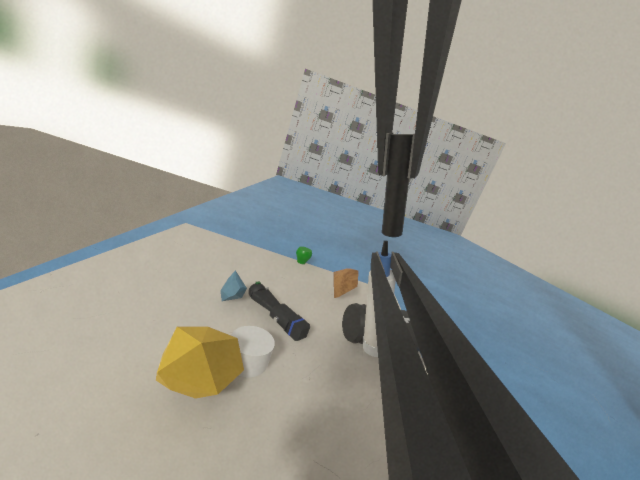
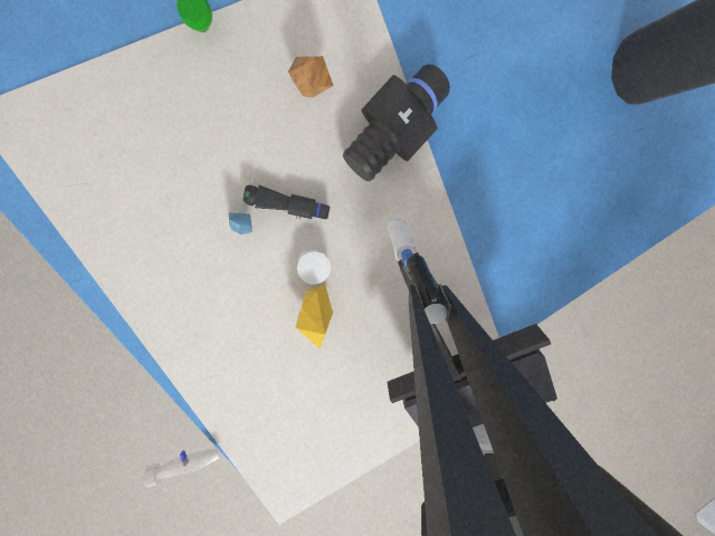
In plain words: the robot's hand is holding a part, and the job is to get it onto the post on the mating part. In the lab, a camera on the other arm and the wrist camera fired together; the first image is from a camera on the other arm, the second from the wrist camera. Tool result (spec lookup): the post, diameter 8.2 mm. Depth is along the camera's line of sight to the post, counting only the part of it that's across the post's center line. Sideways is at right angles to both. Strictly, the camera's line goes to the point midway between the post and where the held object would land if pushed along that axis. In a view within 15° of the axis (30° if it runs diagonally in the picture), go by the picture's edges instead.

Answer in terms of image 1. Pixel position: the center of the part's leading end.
(391, 233)
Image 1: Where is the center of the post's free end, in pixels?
(385, 241)
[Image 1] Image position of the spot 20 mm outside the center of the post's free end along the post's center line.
(389, 205)
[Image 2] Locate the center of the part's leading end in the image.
(415, 263)
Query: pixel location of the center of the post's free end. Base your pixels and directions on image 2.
(411, 268)
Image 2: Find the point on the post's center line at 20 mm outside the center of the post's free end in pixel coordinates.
(417, 285)
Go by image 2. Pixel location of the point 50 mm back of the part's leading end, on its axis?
(434, 312)
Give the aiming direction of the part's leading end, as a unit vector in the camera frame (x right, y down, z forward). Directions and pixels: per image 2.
[0.00, -0.46, 0.89]
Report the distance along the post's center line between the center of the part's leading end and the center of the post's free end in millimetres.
3.0 mm
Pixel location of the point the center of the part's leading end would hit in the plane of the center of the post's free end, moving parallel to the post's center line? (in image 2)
(414, 261)
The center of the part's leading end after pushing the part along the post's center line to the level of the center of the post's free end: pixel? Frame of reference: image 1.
(391, 238)
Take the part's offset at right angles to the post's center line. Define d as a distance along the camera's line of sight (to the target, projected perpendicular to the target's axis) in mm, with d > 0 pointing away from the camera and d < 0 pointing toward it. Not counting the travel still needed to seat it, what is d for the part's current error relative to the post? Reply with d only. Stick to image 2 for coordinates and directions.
-4.1
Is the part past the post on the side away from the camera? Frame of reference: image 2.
No
